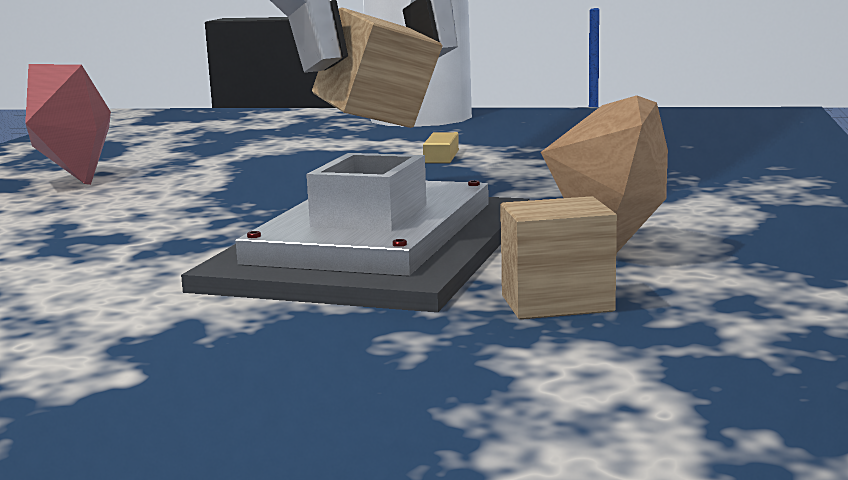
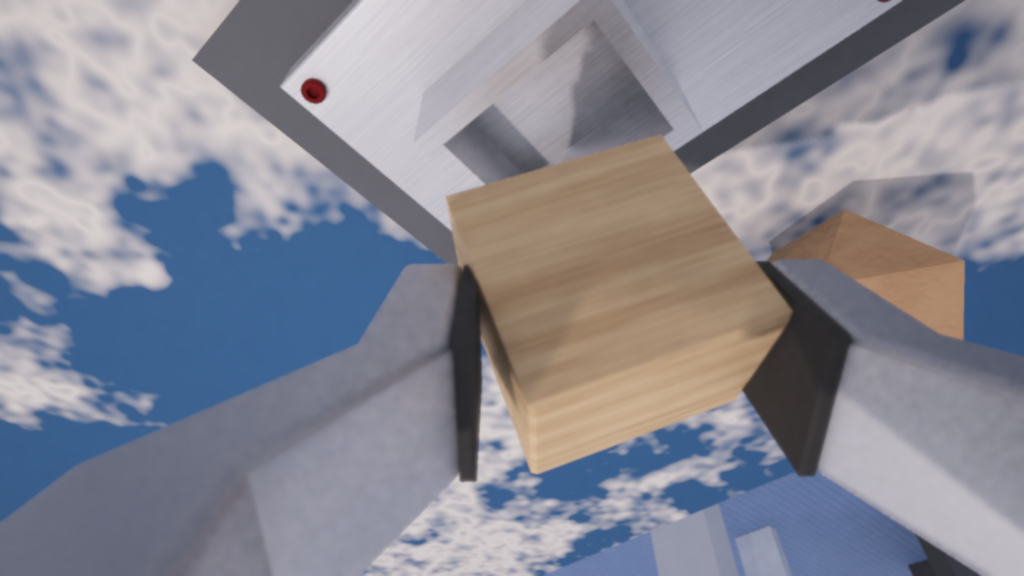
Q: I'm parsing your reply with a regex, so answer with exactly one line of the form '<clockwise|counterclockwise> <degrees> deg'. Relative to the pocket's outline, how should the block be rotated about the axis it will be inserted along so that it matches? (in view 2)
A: counterclockwise 36 deg
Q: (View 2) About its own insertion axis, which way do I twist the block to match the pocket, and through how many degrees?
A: Counterclockwise, through 36 degrees.
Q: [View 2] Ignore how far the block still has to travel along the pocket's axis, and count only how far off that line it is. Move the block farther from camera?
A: No
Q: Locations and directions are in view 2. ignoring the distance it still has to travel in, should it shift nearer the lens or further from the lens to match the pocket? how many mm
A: nearer the lens, 1.9 mm
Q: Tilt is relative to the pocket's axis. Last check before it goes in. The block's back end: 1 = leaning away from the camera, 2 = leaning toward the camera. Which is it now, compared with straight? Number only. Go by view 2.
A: 1
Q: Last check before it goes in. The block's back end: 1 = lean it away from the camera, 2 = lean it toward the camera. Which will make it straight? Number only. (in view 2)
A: 2
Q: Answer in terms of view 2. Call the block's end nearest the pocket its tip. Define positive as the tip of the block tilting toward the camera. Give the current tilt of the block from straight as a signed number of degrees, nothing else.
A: 14
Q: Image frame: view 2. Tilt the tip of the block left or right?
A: Right
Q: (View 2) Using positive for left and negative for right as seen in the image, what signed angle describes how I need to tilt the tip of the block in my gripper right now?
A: -16°
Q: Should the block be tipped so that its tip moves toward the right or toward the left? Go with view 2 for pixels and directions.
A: Its tip should move toward the right.
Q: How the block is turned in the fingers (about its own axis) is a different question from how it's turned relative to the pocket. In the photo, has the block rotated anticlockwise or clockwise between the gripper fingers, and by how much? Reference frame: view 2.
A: It has rotated 3° anticlockwise between the fingers.
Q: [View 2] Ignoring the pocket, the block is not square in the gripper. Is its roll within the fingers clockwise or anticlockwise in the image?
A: Anticlockwise
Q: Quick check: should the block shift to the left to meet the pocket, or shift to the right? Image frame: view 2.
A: It should shift to the right.
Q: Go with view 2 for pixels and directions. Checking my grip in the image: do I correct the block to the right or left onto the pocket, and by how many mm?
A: Right, 2.8 mm
